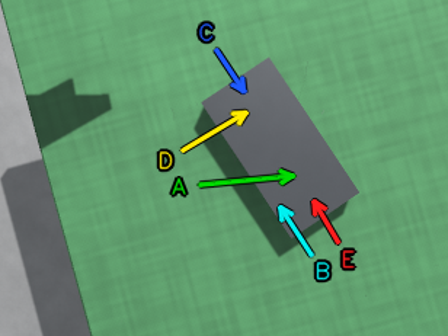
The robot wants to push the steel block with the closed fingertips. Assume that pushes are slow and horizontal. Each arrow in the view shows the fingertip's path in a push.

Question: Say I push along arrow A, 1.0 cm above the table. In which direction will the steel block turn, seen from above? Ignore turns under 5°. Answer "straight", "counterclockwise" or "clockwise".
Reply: counterclockwise
